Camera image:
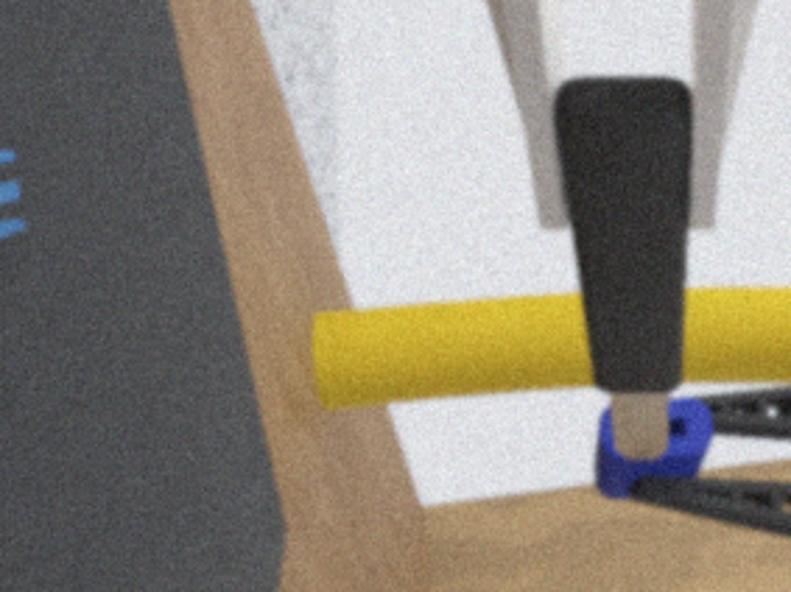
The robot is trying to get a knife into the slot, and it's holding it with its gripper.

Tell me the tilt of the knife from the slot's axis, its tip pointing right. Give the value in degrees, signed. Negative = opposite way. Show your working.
Tip at (642, 456)
50 mm back along its center line: (637, 367)
If it were straight, that would be at (665, 365)
The difference has a component of 26.1 px left
At about 5.7 px/mm, that's 26.1 / 5.7 = 4.6 mm
Its rear end leans asin(4.6 / 50) = 5° that way, so its tip points right
Answer: 5
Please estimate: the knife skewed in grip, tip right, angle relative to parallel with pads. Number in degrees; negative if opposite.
0
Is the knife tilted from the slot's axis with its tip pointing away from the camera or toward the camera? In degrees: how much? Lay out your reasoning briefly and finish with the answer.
If it were straight, the knife would be seen about 19° from end-on
It's seen about 18° from end-on
Its rear end leans 19 - 18 = 1° toward the camera, so its tip points away from the camera
Answer: away, 1°
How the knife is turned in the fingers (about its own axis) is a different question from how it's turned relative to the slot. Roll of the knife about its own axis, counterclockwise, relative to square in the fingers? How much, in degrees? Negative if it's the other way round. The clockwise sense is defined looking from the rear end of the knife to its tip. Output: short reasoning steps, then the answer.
Across its tip, its midline runs from (628, 456) to (656, 456)
Square in the fingers, that would run from (628, 456) to (656, 456)
So it's rolled about 0°
Answer: 0
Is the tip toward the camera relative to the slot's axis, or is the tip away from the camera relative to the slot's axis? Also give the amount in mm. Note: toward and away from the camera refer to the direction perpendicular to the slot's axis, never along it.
toward, 7.5 mm
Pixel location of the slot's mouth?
(656, 428)
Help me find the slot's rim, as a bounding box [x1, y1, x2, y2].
[625, 417, 687, 440]
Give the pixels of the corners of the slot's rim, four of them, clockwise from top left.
(625, 421), (685, 417), (687, 436), (627, 440)
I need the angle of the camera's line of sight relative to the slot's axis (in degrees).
20°
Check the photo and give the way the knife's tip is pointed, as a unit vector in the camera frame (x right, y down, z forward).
[0.00, 0.49, 0.87]
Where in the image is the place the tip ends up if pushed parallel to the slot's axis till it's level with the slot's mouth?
(642, 459)
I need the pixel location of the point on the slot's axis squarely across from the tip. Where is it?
(657, 426)
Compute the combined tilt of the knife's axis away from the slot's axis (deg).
6°
